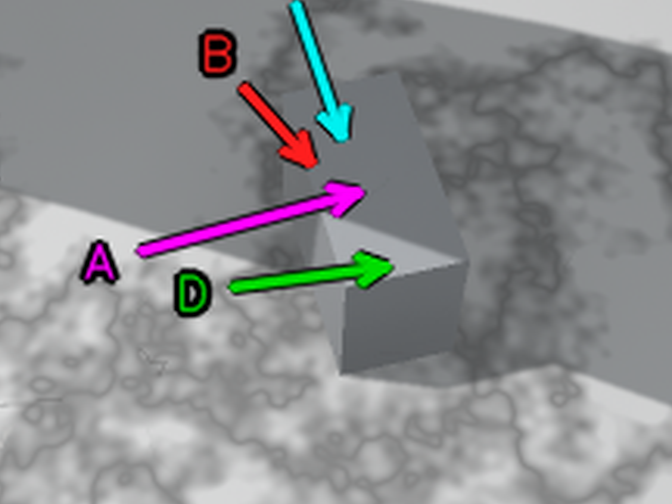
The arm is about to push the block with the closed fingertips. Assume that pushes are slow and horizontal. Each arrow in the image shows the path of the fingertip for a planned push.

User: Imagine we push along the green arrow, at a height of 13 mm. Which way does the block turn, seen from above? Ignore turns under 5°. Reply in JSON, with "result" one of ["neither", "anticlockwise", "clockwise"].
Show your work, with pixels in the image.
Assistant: The push goes from (234, 286) to (385, 266).
In the image, it goes mostly right.
The center of mass is at (368, 224). Projected to the push's height, it's at (368, 230).
The push's line passes below the center of mass.
Pushing right, below the center of mass, turns it counterclockwise.
Answer: {"result": "anticlockwise"}
